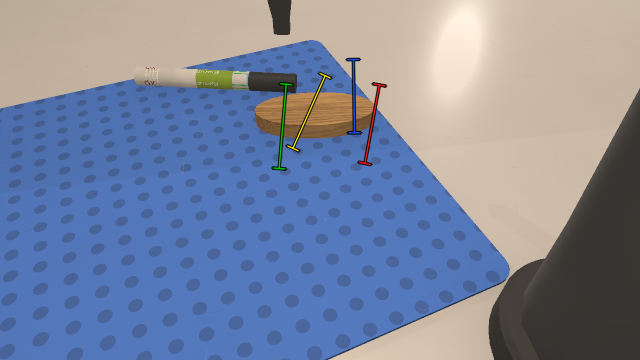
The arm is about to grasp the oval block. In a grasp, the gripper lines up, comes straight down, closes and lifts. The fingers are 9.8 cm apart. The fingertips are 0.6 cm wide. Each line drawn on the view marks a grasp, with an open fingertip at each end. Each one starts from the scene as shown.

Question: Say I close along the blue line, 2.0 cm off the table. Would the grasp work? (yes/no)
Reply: no

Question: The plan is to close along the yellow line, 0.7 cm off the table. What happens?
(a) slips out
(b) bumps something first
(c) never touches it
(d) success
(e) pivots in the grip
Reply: d
